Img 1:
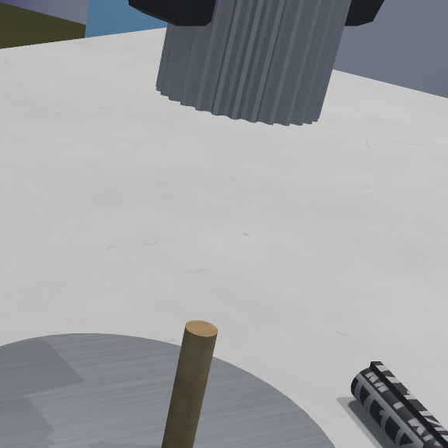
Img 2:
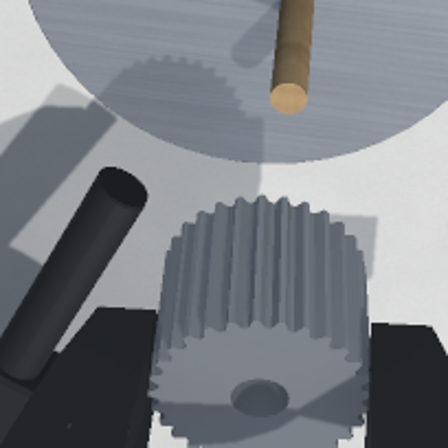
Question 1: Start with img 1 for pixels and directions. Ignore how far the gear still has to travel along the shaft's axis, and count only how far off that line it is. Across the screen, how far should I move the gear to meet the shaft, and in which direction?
1.8 mm to the right
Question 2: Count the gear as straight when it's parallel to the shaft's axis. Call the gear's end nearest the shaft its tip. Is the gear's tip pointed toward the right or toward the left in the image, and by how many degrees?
Toward the left, 2°
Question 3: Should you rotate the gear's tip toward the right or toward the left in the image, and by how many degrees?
Toward the right, 2°
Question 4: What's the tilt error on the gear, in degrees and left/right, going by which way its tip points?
2° left
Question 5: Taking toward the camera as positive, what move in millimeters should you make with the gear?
0.6 mm
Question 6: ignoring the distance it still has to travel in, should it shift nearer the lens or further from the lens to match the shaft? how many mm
nearer the lens, 0.6 mm
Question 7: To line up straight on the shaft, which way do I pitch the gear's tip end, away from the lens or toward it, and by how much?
Away from the lens, 2°
